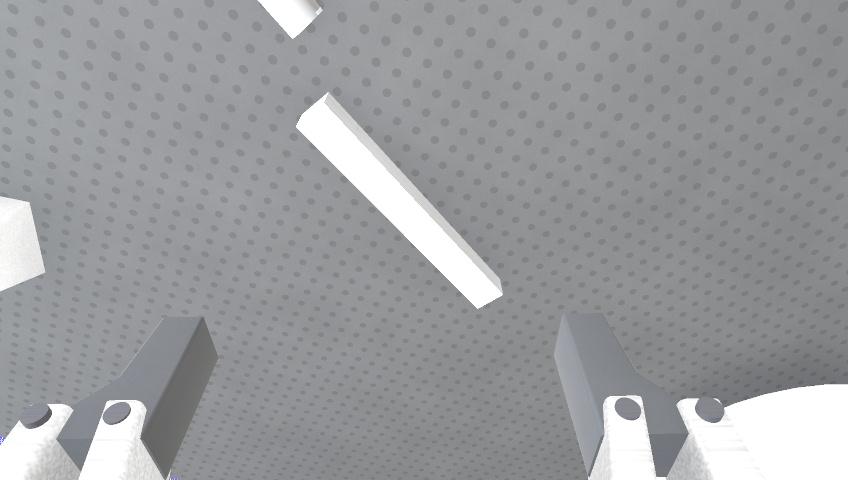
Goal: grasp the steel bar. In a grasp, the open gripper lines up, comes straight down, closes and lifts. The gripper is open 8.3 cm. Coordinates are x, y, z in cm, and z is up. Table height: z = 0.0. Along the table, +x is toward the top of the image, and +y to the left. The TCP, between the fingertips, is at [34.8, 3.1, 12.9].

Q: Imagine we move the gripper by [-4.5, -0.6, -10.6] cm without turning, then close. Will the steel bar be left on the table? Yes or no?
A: Yes
